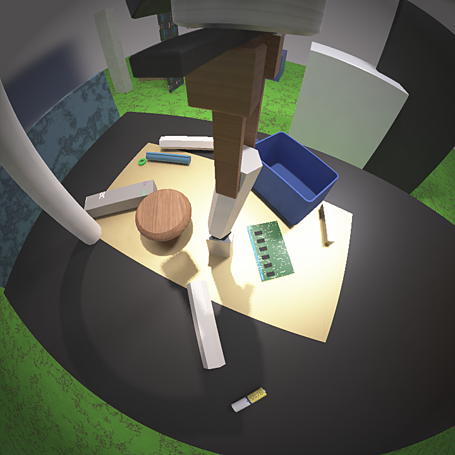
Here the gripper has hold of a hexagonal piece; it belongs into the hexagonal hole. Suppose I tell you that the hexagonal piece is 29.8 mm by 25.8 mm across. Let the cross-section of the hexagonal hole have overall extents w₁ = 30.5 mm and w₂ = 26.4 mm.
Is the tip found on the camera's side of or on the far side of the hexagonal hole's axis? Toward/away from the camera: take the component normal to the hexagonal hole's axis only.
Camera's side
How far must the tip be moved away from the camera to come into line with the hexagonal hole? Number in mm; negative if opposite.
6.0
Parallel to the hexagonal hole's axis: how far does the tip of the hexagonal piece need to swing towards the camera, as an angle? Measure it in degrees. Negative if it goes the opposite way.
3
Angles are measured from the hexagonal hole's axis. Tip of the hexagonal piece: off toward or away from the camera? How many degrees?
Away, 3°
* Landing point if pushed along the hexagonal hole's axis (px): [219, 234]
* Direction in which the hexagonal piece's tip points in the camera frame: [-0.17, 0.39, 0.90]
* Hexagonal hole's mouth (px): [220, 230]
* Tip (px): [218, 227]
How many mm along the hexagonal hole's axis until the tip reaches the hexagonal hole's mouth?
Can't tell exactly from this far: roughly 9 to 37 mm. A closer look would settle it.
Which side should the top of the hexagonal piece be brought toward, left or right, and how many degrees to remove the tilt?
Left, 9°
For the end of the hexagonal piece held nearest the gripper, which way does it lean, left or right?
right
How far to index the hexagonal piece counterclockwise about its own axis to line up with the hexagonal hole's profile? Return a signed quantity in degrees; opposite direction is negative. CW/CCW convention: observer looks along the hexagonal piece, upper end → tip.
10
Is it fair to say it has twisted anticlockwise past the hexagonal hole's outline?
No
